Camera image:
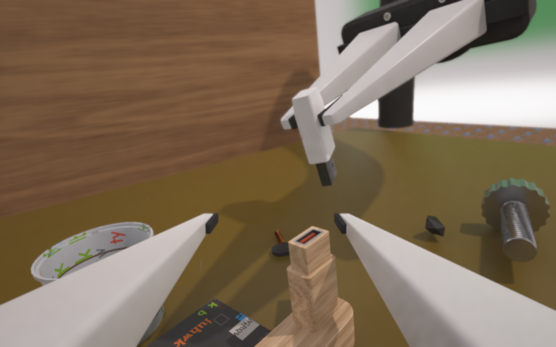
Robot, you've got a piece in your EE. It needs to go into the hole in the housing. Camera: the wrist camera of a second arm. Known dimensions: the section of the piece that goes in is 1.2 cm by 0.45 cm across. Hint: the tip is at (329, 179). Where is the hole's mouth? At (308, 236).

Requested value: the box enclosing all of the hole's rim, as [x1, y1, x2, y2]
[295, 229, 321, 244]
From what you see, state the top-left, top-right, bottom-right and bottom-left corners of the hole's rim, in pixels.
(295, 241), (313, 229), (321, 232), (304, 244)
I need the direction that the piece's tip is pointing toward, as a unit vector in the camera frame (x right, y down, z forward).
[0.31, 0.87, 0.37]
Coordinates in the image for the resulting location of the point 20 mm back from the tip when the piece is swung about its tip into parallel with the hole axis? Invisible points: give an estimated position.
(326, 135)
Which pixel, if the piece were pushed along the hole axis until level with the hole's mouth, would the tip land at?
(332, 221)
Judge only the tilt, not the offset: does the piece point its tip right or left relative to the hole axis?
right
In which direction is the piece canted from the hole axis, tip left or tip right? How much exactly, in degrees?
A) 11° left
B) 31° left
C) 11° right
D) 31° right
C
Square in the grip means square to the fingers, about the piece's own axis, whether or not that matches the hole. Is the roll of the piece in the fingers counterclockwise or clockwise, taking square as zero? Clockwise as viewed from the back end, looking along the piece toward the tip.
counterclockwise
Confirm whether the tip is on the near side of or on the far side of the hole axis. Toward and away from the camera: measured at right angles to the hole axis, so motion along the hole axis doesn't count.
far side
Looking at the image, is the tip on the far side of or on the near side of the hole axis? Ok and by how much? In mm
13 mm to the far side
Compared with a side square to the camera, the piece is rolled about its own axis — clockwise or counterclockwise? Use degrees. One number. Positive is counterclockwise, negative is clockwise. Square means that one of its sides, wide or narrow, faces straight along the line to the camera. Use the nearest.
-18
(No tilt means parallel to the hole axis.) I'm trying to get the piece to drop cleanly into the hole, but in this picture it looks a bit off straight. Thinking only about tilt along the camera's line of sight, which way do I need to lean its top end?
Away from the camera
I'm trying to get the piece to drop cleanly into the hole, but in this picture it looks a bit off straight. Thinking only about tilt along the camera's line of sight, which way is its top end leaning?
Toward the camera
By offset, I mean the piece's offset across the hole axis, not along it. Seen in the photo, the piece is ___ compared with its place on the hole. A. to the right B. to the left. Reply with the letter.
A
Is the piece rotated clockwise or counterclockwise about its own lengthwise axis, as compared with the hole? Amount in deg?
22° counterclockwise
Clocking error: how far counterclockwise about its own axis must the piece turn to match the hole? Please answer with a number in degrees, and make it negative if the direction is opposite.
-22
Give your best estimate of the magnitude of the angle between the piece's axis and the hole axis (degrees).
13
